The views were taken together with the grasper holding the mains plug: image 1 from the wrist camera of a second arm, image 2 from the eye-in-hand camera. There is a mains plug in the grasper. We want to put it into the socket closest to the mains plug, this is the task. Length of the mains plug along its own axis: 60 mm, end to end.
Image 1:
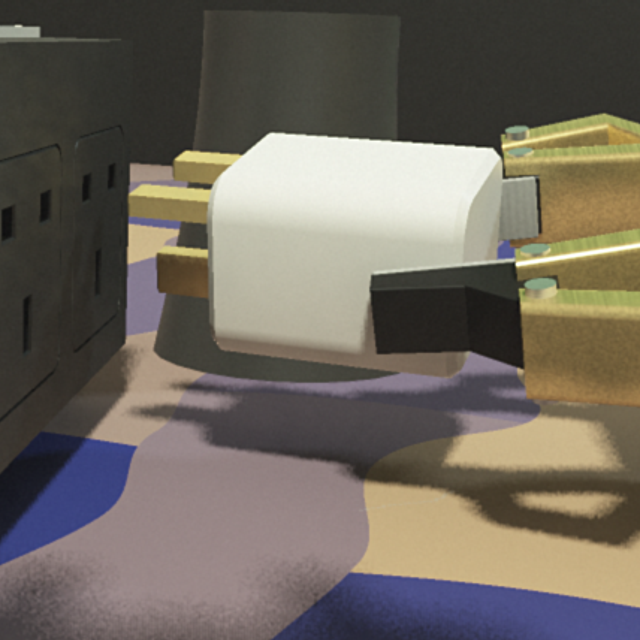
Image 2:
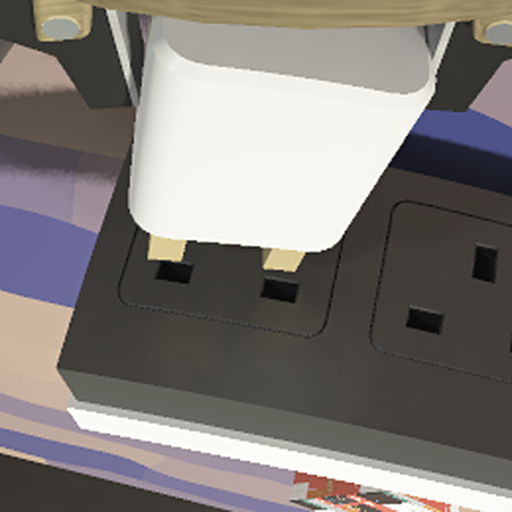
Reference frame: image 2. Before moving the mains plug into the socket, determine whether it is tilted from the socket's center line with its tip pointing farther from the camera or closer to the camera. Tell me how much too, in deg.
3 deg farther

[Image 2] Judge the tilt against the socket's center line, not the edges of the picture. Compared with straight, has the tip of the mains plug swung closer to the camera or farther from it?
farther

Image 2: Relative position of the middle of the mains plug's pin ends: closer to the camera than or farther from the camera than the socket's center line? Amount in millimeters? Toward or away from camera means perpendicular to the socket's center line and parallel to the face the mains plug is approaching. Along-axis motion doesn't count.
0.2 mm closer

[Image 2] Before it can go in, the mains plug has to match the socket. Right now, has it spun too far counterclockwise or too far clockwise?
counterclockwise

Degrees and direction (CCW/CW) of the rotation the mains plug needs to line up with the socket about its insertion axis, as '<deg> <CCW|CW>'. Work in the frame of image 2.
12 CW

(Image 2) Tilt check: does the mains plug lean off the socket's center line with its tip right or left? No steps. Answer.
left

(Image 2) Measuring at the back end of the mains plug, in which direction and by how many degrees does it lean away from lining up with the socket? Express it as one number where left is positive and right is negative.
-12°

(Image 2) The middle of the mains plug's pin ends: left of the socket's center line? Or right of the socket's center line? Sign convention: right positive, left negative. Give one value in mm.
-2.4
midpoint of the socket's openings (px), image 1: (99, 234)
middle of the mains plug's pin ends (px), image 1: (158, 231)
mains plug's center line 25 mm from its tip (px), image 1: (285, 243)
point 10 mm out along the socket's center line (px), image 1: (151, 236)
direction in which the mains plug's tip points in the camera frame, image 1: [-0.93, -0.14, 0.34]
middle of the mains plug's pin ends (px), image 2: (223, 214)
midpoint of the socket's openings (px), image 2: (236, 241)
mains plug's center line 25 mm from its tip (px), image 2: (247, 142)
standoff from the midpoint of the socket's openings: 10.8 mm
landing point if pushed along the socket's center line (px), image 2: (225, 242)
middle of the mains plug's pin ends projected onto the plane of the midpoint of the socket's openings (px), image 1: (101, 228)

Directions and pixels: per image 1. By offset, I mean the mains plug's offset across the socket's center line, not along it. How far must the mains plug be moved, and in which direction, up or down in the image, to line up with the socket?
1.1 mm down

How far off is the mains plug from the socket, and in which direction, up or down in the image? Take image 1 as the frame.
1.1 mm up

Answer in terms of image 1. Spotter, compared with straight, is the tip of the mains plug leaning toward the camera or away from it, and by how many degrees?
Away from the camera, 12°
